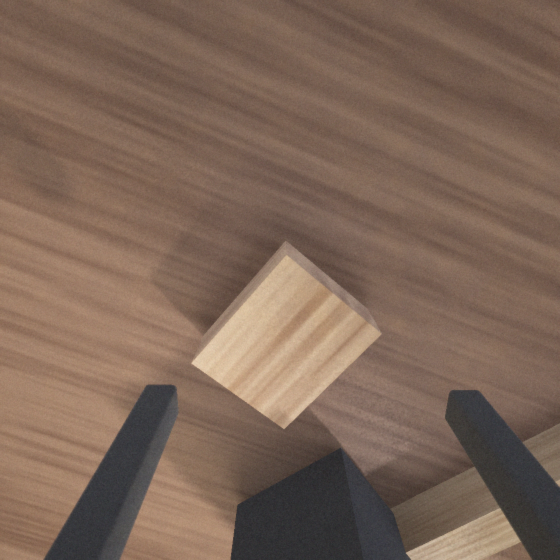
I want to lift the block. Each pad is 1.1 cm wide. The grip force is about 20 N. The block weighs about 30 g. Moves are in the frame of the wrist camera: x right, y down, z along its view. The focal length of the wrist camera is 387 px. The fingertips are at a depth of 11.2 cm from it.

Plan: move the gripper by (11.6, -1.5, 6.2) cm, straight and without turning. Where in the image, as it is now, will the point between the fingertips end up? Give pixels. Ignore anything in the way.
(558, 325)

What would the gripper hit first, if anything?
The block

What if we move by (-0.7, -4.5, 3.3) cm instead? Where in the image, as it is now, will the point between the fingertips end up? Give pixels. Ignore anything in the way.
(285, 254)

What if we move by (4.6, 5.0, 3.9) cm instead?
(421, 498)

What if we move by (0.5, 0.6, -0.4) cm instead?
(329, 431)

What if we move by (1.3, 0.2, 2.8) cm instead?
(340, 383)

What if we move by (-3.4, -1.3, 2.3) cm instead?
(209, 346)

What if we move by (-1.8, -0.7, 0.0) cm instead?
(251, 377)

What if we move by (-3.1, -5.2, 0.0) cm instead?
(204, 224)

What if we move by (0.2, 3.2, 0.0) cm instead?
(318, 512)
